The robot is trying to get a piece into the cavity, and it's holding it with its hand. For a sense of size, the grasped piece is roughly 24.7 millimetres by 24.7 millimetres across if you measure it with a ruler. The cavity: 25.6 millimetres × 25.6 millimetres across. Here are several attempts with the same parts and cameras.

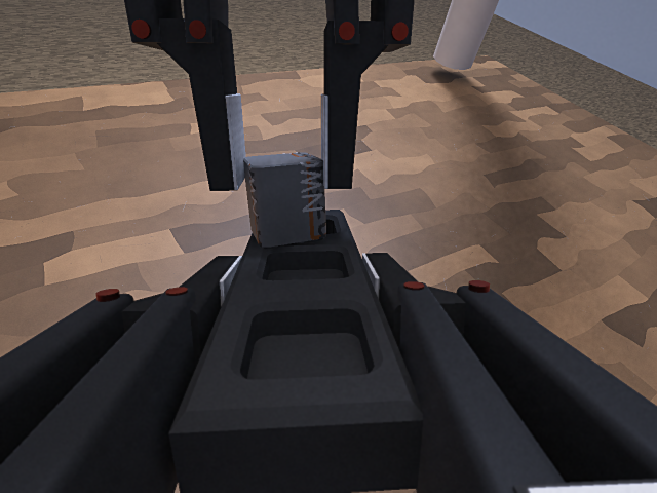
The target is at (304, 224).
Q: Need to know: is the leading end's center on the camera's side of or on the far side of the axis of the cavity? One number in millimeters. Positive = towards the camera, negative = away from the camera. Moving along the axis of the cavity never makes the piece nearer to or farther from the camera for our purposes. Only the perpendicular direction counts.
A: 15.2
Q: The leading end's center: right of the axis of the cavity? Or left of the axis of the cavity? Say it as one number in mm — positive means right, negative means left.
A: -6.9
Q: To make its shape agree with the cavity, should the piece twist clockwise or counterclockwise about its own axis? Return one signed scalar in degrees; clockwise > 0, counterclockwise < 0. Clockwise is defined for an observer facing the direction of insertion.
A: 15.7
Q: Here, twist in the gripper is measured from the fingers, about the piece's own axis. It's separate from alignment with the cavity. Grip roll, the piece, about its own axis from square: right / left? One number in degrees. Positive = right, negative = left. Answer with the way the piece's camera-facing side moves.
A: 15.7
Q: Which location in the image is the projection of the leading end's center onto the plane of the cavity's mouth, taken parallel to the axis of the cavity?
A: (287, 235)
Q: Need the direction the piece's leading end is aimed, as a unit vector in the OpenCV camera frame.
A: [0.03, 0.93, 0.37]
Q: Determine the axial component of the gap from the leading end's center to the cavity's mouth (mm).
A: 0.8 mm

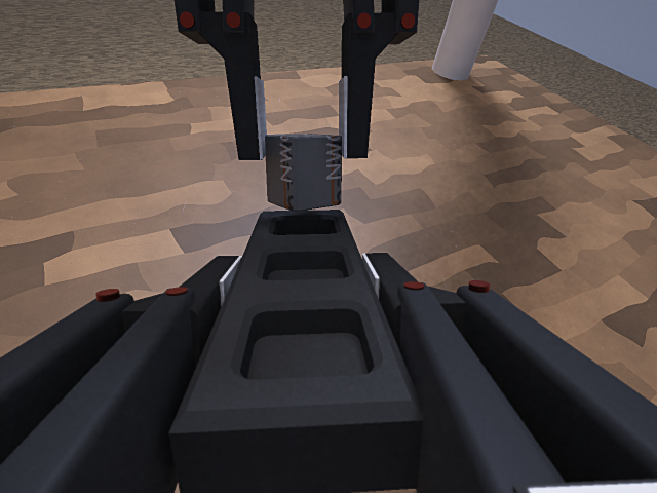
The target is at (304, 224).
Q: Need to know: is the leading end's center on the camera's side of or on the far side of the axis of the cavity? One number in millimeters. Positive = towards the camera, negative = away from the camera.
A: -6.5
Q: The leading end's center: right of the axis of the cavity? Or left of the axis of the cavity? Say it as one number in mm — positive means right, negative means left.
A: -0.1
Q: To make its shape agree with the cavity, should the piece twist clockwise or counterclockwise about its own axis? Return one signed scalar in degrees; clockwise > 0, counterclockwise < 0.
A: 31.8
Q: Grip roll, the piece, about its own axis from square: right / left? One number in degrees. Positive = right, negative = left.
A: 31.8
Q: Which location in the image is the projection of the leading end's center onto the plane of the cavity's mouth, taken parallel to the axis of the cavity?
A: (304, 219)
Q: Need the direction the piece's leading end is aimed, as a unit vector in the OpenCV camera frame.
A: [-0.01, 0.95, 0.32]
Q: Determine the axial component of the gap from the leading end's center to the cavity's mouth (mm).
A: 7.4 mm

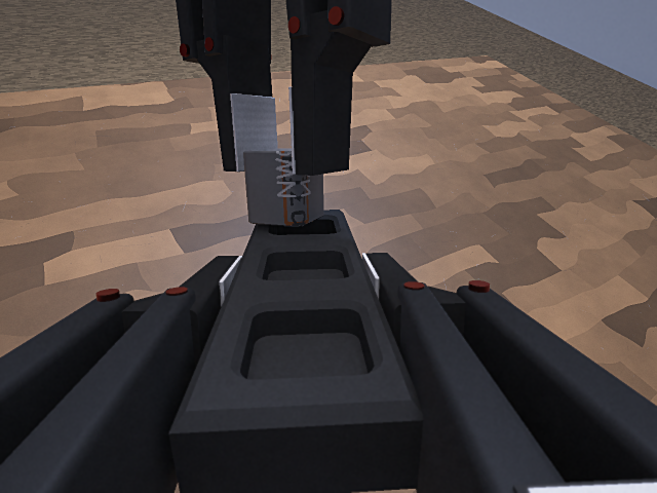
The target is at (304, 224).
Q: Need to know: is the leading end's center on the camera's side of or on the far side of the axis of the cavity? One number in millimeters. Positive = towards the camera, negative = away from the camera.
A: 0.0
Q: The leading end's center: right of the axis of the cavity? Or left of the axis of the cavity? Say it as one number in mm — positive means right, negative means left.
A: -7.0
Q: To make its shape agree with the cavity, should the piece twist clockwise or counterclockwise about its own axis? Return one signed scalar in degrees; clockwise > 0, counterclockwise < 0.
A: -26.1
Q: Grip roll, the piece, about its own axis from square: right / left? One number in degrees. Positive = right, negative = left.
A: 11.8
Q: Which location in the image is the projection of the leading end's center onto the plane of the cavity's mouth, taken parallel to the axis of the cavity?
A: (287, 224)
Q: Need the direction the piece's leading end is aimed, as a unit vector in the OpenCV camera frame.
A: [0.02, 0.96, 0.28]
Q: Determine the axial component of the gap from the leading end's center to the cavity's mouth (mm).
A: 2.3 mm

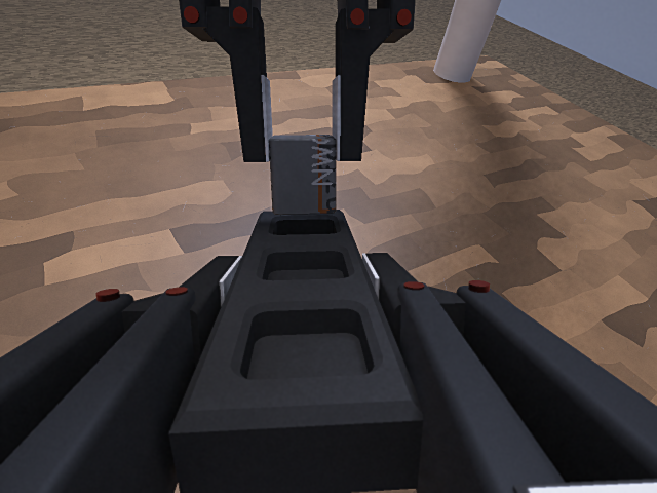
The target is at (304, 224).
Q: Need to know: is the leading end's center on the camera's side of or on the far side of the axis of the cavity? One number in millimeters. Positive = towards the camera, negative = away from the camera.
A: 0.0
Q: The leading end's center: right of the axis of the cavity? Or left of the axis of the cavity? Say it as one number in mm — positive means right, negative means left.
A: 0.0
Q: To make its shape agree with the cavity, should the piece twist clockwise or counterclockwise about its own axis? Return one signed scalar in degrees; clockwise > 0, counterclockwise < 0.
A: 0.0
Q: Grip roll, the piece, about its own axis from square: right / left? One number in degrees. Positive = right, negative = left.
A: 0.0
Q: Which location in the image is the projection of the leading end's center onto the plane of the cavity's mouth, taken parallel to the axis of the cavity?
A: (304, 224)
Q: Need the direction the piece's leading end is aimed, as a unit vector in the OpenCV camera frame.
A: [0.00, 0.94, 0.34]
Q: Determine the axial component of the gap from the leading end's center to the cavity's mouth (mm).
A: 7.2 mm

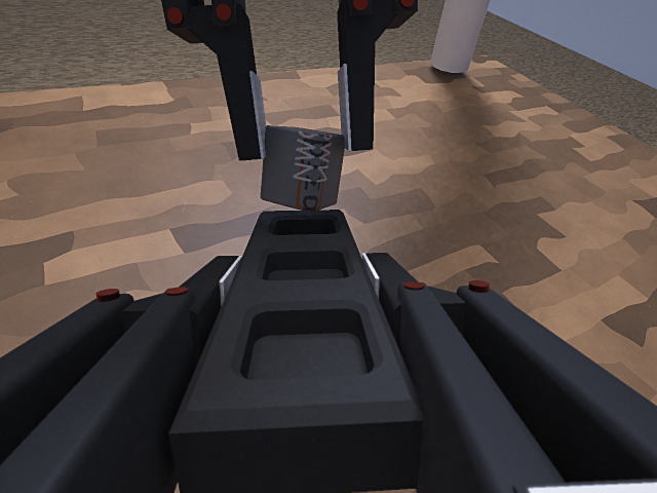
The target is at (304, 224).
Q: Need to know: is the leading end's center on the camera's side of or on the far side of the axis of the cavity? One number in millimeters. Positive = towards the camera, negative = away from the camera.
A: 0.3
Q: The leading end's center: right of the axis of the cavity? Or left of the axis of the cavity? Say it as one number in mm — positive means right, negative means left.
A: -1.9
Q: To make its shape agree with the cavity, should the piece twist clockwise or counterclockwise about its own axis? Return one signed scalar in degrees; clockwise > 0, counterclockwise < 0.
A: -30.2
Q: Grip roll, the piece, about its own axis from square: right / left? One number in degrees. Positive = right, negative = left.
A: -30.2
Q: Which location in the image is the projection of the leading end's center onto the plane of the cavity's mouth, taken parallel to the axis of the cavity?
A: (300, 224)
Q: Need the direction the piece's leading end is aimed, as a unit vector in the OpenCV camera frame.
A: [-0.13, 0.93, 0.33]
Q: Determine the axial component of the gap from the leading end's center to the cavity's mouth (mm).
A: 9.7 mm

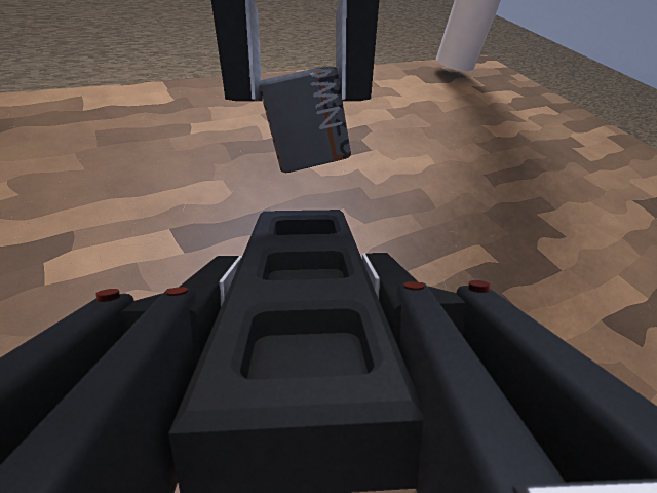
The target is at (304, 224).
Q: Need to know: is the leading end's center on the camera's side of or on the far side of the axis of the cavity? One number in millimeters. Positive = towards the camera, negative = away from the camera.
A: 13.1
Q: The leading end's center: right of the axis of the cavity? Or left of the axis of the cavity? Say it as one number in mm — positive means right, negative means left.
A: 3.7
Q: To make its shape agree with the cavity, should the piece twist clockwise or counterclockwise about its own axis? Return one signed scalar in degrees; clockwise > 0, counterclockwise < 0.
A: 5.3
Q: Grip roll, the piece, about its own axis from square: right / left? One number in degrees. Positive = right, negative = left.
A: 6.0
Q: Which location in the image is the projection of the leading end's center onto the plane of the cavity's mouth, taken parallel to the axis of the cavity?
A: (314, 233)
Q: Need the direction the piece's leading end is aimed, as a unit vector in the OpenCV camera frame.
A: [0.19, 0.87, 0.46]
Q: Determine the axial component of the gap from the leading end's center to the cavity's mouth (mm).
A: 28.6 mm

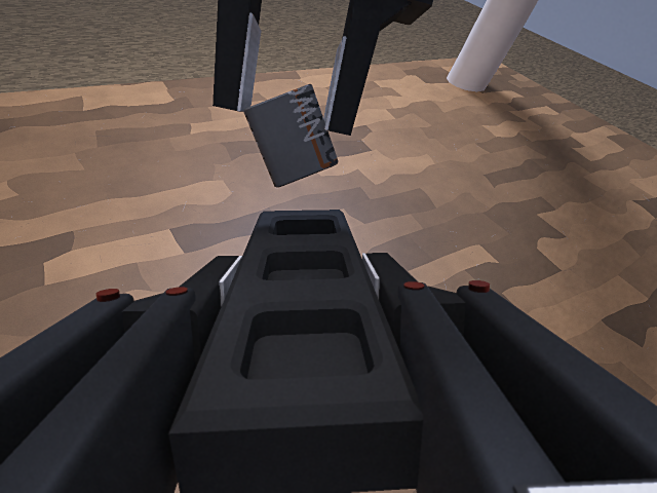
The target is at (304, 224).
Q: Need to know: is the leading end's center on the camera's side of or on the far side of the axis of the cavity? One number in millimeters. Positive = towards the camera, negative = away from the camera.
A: 6.7
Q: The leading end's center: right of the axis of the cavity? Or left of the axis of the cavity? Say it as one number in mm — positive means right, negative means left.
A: 0.4
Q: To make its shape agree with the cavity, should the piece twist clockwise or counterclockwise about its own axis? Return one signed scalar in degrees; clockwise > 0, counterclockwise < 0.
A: 5.8
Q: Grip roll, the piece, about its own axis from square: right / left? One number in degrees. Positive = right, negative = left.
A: 6.5
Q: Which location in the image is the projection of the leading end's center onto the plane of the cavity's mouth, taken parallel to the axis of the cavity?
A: (305, 228)
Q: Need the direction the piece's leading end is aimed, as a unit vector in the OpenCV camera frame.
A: [0.34, 0.88, 0.35]
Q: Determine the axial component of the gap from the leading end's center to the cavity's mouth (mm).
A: 22.5 mm

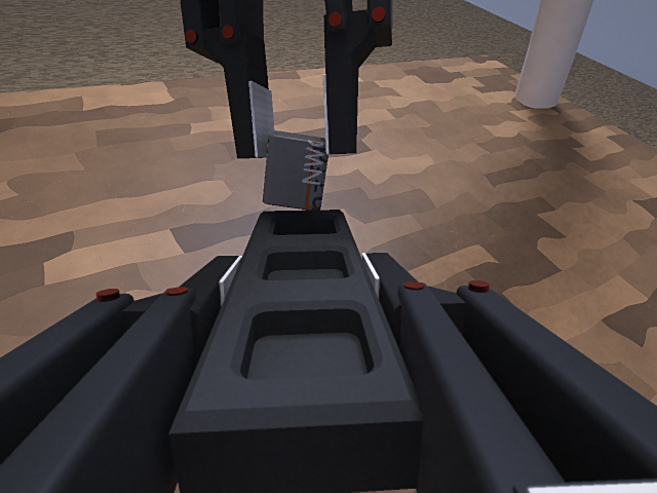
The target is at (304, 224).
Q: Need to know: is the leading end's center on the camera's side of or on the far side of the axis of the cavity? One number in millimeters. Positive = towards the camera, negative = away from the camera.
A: -13.4
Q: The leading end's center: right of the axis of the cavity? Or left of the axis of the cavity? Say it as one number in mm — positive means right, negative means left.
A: -4.8
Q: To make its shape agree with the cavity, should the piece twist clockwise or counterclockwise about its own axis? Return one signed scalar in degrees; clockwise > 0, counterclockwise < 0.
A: -2.0
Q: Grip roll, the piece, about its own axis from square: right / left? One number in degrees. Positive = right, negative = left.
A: 12.2
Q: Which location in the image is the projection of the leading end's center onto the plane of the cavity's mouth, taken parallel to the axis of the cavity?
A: (293, 216)
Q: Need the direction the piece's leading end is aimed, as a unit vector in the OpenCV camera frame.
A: [-0.15, 0.93, 0.34]
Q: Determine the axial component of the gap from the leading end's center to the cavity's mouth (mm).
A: 6.9 mm
